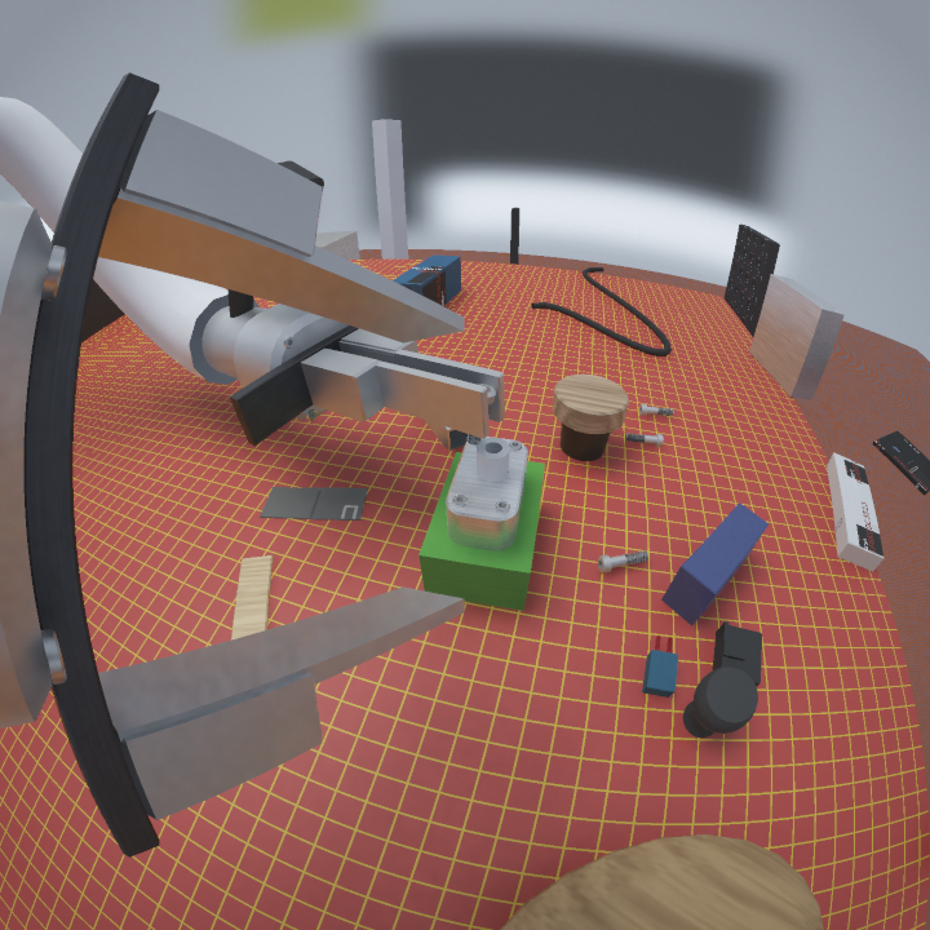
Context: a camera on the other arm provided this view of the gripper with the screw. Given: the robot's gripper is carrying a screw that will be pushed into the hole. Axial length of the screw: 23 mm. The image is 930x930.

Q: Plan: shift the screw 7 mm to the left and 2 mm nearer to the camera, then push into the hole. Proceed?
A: No. That move goes the wrong way. Tilt the screw's upper end 10° to the left, pivoting on its lower end. Shift the screw 7 mm to the right and 2 mm nearer to the camera. Then push it straight in.
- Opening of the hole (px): [493, 447]
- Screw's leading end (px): [473, 441]
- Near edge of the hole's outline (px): [493, 453]
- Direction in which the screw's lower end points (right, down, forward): [-0.16, 0.73, 0.67]
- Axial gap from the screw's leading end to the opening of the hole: 1 mm
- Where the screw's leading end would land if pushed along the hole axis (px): [473, 443]
